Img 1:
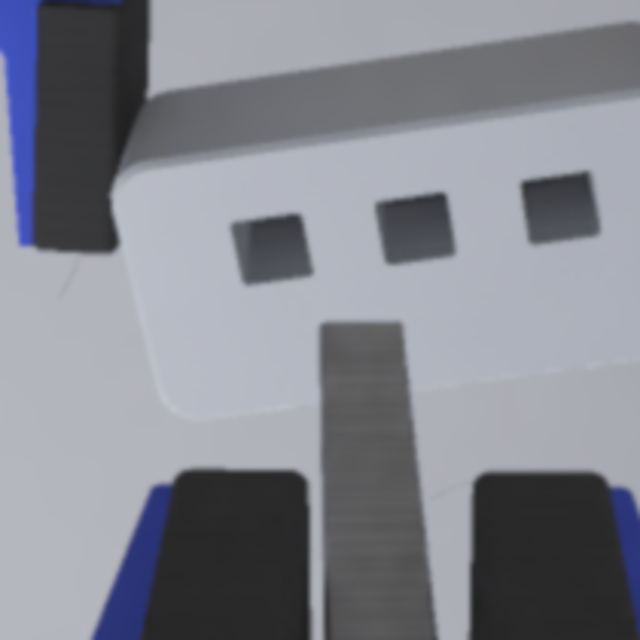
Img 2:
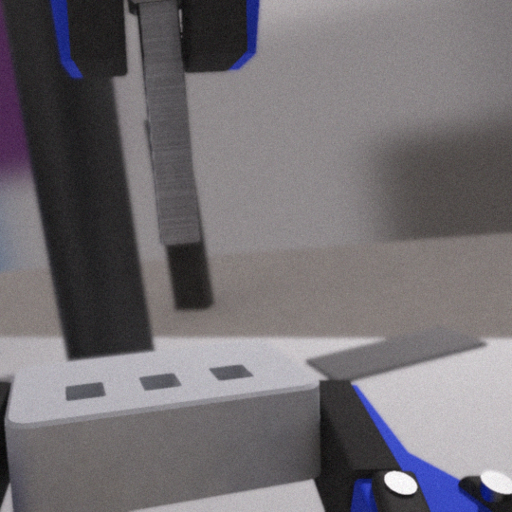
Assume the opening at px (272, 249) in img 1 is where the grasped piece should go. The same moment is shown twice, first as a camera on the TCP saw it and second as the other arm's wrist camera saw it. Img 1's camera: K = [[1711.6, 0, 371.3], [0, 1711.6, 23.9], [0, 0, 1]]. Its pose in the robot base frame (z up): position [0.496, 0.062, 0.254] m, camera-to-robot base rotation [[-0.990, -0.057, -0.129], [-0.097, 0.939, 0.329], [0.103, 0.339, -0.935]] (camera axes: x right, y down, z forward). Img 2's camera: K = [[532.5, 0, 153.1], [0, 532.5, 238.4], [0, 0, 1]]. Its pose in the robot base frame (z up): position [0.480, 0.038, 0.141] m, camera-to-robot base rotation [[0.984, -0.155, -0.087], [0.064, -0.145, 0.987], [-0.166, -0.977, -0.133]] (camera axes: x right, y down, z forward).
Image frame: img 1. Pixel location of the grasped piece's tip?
(361,358)
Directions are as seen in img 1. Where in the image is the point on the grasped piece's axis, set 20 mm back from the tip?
(369,496)
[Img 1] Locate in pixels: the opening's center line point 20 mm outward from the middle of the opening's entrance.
(258,355)
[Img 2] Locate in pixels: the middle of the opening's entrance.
(230,372)
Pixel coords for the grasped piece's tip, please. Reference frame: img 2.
(179,240)
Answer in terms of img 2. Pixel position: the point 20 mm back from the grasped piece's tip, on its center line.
(169,133)
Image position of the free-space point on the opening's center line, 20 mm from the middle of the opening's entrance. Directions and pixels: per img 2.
(226,275)
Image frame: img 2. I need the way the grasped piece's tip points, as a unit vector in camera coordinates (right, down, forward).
[0.10, 0.98, 0.14]
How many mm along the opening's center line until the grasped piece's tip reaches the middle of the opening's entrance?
28 mm
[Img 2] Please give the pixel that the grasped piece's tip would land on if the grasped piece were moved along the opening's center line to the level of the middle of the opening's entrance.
(186,384)
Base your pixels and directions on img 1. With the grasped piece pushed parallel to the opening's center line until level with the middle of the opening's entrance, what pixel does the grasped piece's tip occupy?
(364,207)
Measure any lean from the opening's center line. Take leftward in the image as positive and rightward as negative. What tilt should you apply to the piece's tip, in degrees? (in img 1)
-3°
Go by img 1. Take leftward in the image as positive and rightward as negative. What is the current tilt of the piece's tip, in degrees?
3°
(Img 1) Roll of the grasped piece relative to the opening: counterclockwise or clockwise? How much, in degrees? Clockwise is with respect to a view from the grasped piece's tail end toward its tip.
9° clockwise
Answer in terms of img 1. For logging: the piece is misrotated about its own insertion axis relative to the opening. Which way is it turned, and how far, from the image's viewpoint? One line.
clockwise 9 degrees
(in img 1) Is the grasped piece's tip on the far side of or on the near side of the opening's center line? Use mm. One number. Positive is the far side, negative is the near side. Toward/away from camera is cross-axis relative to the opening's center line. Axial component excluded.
-6
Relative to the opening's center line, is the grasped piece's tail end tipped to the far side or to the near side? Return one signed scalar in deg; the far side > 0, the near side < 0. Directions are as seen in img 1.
-2
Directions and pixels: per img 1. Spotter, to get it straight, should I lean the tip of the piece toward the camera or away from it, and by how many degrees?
Toward the camera, 2°
